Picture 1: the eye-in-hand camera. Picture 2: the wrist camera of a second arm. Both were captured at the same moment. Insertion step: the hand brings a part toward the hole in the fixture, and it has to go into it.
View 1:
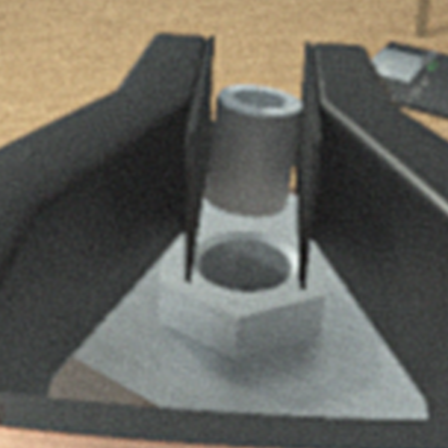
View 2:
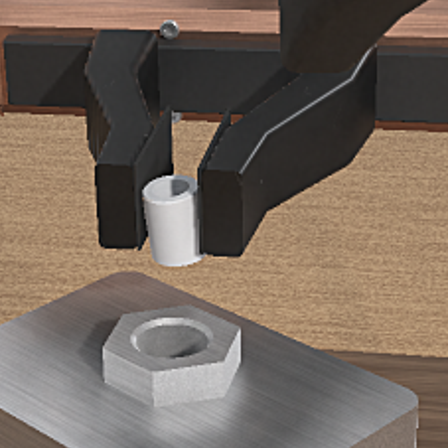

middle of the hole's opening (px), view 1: (245,260)
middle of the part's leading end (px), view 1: (245,197)
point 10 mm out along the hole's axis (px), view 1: (248,209)
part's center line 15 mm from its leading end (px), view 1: (259,103)
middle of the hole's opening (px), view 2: (171,337)
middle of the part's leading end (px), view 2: (180,251)
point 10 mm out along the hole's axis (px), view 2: (170,296)
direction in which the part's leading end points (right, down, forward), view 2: [0.18, 0.85, 0.49]
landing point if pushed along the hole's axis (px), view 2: (182,319)
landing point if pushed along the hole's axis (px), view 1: (240,289)

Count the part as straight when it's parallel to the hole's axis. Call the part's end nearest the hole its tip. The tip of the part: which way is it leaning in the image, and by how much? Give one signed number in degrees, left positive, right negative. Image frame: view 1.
5°

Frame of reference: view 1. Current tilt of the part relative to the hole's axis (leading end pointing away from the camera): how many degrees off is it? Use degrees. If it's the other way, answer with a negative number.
-6

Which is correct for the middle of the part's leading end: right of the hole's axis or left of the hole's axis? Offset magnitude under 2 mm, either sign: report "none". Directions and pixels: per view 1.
none

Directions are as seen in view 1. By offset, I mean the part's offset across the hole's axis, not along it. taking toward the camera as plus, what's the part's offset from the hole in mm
+8.2 mm

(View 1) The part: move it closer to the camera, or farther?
Farther

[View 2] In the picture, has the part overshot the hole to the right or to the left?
It has overshot to the right.

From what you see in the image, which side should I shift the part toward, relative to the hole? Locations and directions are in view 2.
The left
